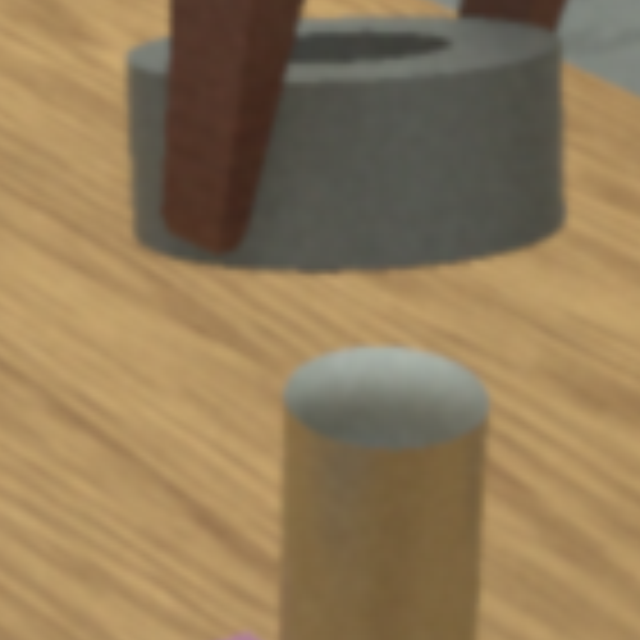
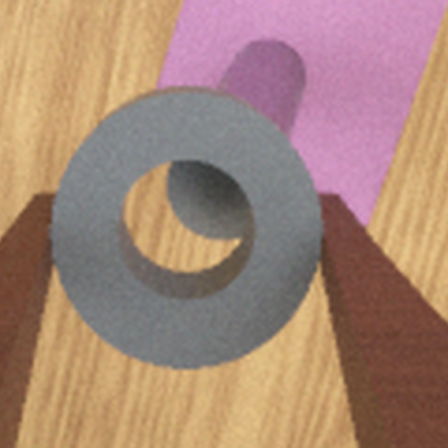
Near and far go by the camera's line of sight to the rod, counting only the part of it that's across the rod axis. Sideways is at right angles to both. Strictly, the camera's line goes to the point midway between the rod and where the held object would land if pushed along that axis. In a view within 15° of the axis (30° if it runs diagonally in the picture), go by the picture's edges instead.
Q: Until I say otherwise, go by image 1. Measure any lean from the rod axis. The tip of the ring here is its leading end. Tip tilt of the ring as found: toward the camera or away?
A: As found, the tip is tilted 16° toward the camera.

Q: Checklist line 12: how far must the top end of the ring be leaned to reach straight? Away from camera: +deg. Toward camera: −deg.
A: -16°

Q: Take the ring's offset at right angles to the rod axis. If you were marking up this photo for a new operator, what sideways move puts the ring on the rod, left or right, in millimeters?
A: Right, 4 mm

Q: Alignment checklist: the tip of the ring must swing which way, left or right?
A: left
